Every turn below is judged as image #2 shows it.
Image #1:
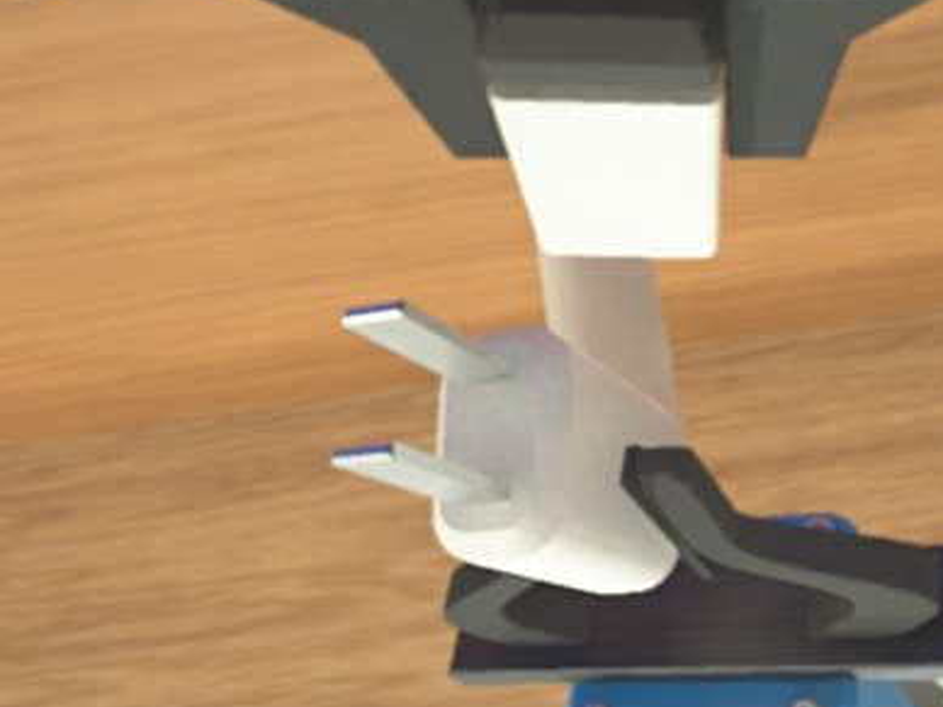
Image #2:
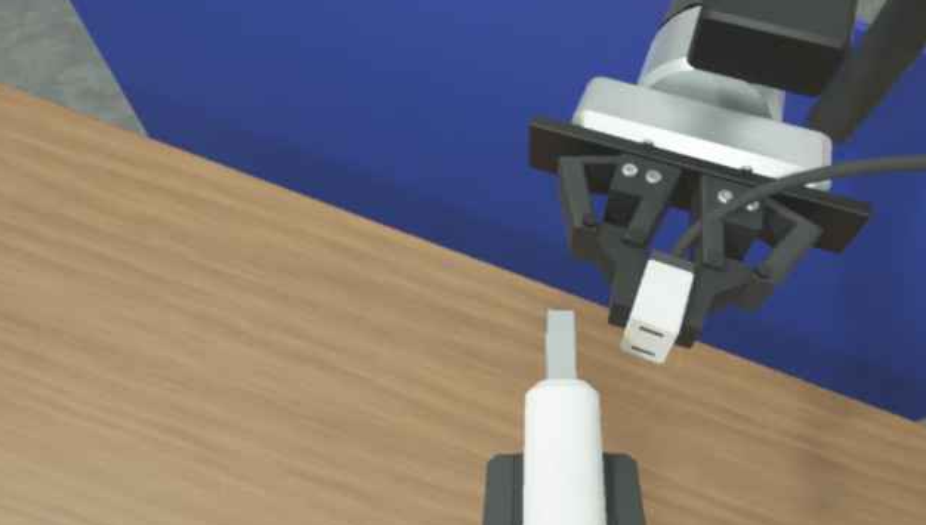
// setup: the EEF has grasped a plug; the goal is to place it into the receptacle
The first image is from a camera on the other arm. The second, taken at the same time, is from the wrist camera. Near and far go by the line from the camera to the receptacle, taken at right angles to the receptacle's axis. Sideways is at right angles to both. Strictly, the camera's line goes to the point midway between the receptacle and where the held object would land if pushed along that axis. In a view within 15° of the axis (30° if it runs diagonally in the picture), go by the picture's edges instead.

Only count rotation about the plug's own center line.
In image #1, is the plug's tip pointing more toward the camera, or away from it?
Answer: toward
